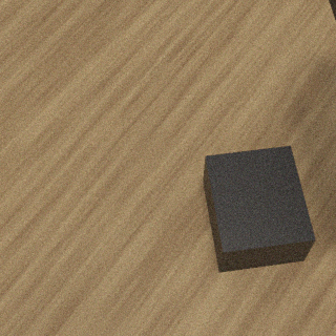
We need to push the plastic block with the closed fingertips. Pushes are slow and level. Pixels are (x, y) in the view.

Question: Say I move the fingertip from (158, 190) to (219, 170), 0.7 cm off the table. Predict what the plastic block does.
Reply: It slides, and turns clockwise by about 30° (seen from above).
